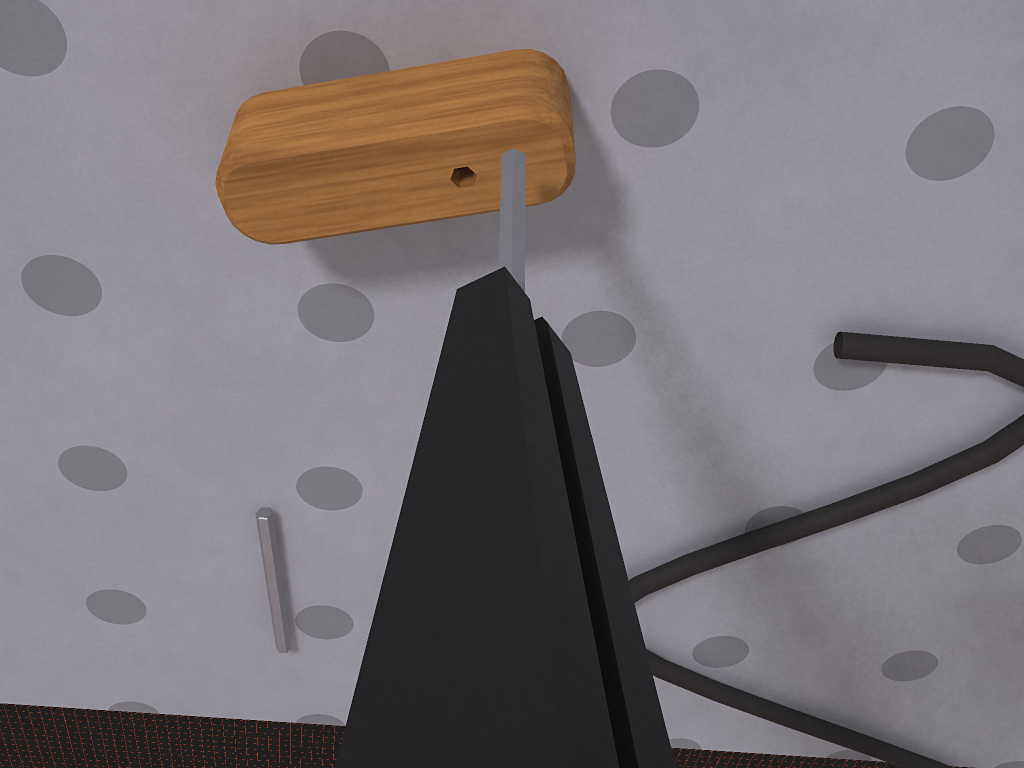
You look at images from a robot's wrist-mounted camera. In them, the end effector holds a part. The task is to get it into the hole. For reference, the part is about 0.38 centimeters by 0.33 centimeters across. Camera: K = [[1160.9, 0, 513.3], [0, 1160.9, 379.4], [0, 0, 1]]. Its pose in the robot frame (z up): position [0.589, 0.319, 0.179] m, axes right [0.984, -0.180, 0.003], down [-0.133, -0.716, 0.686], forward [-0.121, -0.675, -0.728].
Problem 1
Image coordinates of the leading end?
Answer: (513, 158)
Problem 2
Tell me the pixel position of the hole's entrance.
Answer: (463, 177)
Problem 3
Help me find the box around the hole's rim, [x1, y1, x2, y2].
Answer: [450, 166, 476, 188]
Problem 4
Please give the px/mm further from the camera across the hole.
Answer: 5.7
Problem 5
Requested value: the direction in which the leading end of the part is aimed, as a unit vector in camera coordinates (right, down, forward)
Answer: [0.01, -0.74, 0.67]
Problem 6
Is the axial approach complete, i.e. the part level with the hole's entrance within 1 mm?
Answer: no
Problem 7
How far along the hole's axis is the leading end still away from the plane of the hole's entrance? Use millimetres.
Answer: 8.1 mm
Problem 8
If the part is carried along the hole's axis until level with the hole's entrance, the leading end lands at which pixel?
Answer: (513, 127)
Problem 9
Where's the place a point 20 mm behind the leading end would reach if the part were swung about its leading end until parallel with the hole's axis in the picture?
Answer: (514, 246)
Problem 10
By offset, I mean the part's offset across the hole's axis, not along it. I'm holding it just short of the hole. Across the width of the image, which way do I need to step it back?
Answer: To the left.
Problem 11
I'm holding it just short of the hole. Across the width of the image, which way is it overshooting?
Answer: To the right.
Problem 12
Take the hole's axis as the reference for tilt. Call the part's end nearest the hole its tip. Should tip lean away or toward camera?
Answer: away
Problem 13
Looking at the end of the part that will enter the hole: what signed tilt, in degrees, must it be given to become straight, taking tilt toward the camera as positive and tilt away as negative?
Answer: -4.9°
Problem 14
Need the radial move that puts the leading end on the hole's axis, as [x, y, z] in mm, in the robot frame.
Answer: [-8.7, -6.9, 0.0]
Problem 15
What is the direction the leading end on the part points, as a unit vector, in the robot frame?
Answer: [0.03, 0.08, -1.00]
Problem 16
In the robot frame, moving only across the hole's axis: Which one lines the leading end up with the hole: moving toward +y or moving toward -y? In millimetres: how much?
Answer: -y, 6.9 mm
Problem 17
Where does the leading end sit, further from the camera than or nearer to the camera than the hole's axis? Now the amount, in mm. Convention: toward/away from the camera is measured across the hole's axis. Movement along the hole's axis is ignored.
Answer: nearer, 8.6 mm
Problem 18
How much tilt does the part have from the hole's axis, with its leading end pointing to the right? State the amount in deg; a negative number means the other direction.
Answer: 0.6
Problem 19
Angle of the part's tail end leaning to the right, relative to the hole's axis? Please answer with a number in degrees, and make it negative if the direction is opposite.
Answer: -0.6
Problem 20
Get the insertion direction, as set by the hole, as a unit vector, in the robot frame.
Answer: [0.00, 0.00, -1.00]
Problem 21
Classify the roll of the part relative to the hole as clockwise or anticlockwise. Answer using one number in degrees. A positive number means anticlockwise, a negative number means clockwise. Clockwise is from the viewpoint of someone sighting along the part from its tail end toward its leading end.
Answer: 20.4
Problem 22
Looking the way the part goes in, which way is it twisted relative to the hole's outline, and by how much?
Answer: Counterclockwise, 20.4°
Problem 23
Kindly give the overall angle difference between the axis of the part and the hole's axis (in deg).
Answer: 4.9°
